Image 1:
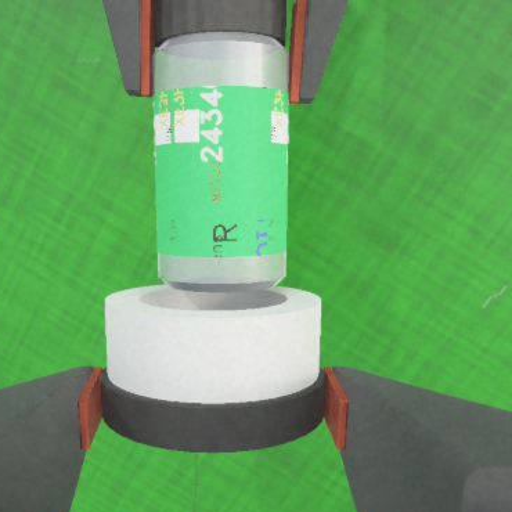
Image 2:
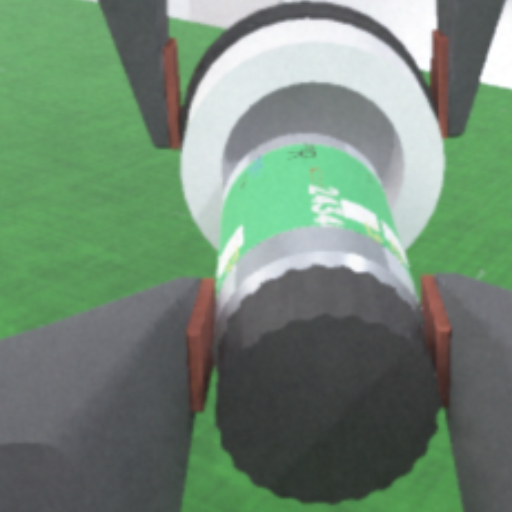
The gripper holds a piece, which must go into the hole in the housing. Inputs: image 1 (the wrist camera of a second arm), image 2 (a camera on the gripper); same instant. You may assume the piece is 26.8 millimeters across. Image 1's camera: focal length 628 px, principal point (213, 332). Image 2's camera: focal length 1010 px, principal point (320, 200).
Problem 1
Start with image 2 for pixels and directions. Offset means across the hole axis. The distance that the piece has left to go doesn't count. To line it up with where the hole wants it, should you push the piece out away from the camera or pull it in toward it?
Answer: Pull in
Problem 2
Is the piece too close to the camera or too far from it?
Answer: Too far
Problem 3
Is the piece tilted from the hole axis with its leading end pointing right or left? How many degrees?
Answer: Left, 1°
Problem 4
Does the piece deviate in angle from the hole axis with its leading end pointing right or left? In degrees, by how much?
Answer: Left, 1°
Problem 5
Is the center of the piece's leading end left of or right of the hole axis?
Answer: Left
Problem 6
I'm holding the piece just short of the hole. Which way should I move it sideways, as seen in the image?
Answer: Right.
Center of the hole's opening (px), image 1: (213, 297)
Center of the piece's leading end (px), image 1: (221, 284)
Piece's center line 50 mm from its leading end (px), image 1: (220, 28)
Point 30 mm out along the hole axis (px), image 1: (213, 143)
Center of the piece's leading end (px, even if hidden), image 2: (303, 206)
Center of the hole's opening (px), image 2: (313, 170)
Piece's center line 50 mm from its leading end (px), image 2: (323, 370)
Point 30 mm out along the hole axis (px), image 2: (323, 249)
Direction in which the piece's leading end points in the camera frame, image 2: [-0.06, -0.39, 0.92]
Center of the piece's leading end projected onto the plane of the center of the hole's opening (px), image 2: (303, 201)
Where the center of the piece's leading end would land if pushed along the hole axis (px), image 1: (221, 293)
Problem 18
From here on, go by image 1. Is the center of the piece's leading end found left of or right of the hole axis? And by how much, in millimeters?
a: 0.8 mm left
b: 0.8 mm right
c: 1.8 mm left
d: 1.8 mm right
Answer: d
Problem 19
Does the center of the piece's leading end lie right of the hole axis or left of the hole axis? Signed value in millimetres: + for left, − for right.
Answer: -1.8
